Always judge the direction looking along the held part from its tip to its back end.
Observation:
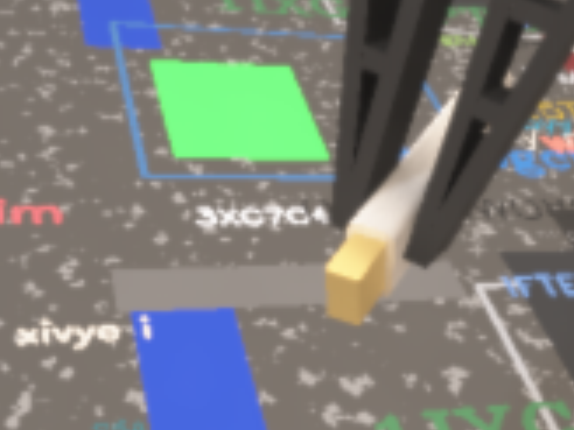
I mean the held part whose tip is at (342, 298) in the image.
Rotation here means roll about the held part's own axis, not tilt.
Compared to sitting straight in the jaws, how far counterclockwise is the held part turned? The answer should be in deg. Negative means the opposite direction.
8
